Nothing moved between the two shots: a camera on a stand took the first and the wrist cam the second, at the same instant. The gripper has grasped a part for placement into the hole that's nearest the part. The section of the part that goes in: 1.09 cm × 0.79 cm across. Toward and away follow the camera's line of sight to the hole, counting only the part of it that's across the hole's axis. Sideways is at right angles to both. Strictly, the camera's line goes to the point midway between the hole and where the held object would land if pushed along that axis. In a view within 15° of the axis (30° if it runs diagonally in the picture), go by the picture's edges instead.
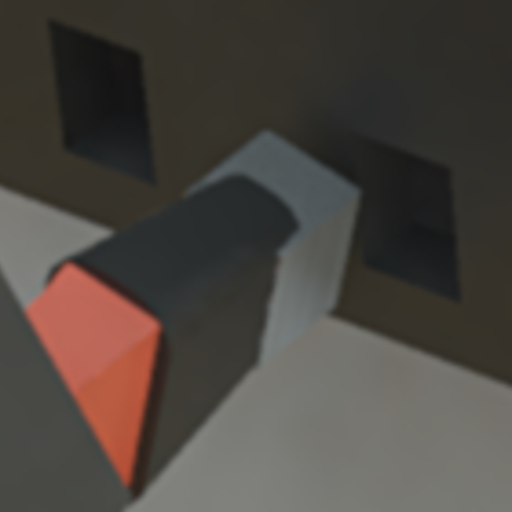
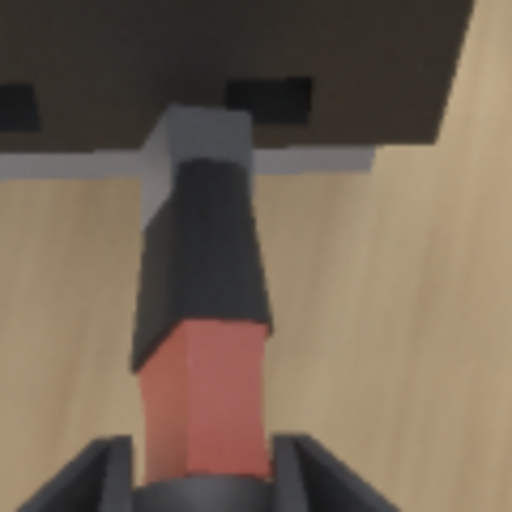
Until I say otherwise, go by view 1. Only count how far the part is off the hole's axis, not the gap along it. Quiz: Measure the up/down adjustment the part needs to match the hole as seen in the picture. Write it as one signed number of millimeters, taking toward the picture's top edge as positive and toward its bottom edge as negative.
-4.4 mm

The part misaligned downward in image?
No

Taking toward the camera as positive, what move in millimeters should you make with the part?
5.6 mm

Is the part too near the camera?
No

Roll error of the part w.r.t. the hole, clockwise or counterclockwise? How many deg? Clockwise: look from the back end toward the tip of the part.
clockwise, 16.3°

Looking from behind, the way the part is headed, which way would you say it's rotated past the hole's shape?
Clockwise.
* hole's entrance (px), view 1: (406, 217)
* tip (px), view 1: (303, 216)
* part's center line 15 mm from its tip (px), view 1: (162, 330)
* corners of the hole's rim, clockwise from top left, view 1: (351, 130), (450, 168), (461, 304), (363, 266)
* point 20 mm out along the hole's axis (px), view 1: (217, 374)
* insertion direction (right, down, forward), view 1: [0.53, -0.50, 0.69]
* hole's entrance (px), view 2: (268, 103)
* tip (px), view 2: (194, 130)
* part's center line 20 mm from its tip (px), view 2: (199, 331)
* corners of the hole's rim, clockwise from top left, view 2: (225, 79), (314, 77), (308, 125), (224, 127)
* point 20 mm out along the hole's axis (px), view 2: (275, 304)
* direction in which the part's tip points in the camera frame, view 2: [-0.02, -0.94, 0.34]
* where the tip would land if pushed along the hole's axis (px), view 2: (193, 109)
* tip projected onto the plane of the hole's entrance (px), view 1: (323, 200)
